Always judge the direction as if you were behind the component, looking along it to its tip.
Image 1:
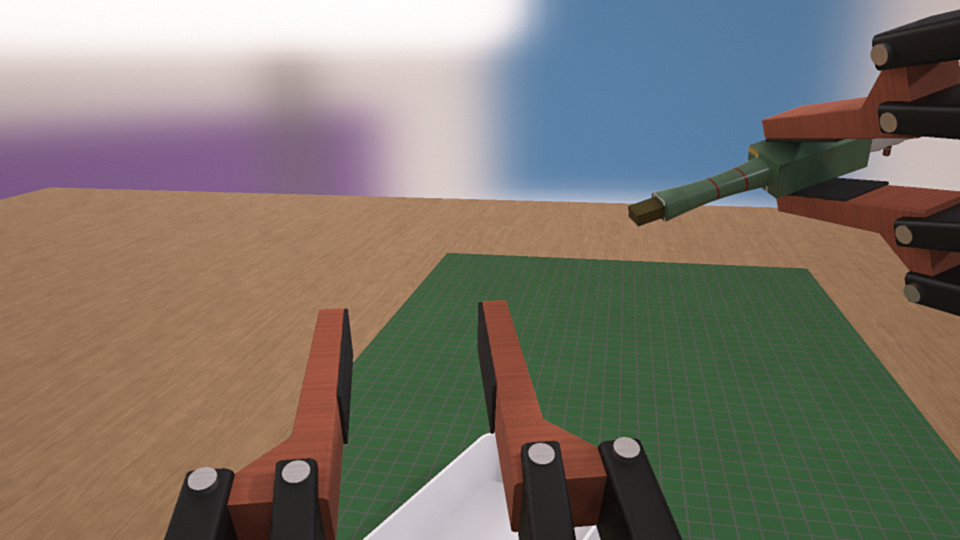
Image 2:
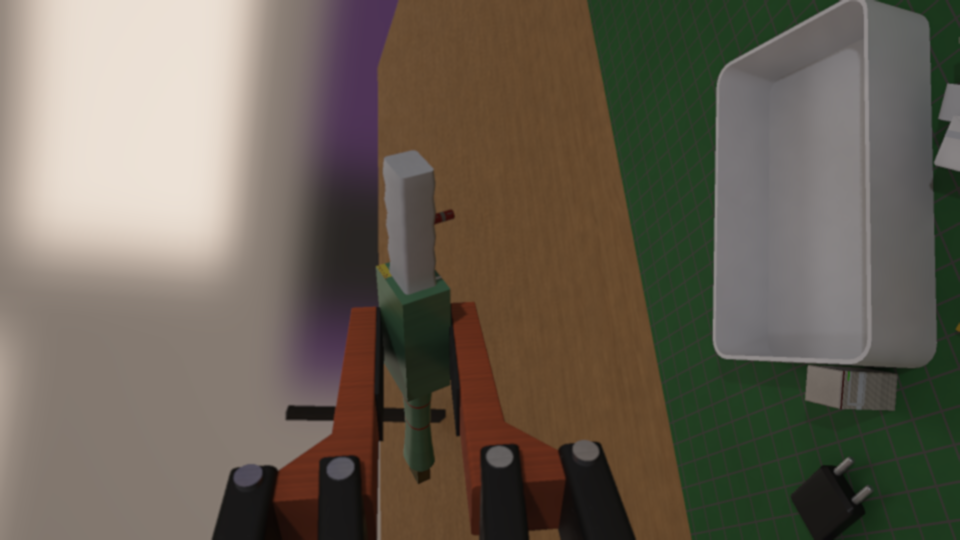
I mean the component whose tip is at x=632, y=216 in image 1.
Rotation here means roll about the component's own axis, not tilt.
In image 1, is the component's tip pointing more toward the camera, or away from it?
Toward
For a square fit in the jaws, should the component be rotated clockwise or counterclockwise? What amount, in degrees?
Clockwise, 23°
